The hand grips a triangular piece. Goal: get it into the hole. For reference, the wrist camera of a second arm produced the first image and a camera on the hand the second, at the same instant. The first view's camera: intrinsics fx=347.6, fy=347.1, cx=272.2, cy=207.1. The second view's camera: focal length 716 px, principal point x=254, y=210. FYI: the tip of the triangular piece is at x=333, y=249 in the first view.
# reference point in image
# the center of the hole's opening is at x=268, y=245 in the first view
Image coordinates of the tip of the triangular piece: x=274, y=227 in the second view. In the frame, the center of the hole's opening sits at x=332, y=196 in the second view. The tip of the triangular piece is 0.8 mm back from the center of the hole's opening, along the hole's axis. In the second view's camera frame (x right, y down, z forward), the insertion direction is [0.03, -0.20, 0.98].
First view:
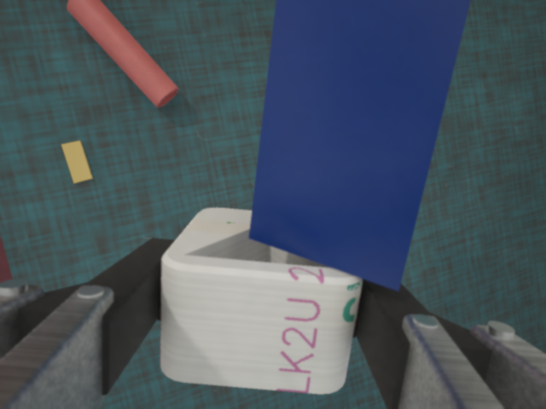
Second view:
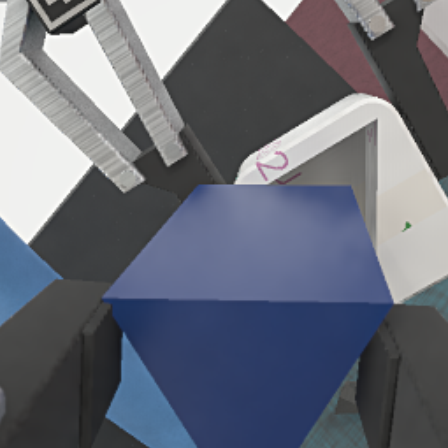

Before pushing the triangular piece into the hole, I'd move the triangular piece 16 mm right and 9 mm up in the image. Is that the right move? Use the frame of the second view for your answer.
No. Tilt the triangular piece's back end 2.1 deg right, pivoting on its tip. Twist it 31.3 deg counterclockwise, as seen from its back end. Then make that move, and slide it straight in.
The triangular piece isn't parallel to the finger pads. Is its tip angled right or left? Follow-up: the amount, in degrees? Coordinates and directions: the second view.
3.3 deg right
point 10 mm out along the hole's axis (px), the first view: x=271, y=212
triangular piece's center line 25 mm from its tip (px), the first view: x=349, y=163
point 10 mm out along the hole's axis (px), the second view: x=335, y=203
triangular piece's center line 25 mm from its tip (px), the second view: x=269, y=250
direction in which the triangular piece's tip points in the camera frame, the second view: [0.07, -0.20, 0.98]
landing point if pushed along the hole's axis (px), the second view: x=274, y=227
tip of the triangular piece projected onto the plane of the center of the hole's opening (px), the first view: x=332, y=252
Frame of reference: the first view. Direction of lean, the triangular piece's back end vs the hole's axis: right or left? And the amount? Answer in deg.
2.0 deg right
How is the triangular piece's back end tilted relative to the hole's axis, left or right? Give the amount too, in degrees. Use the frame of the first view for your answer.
2.0 deg right
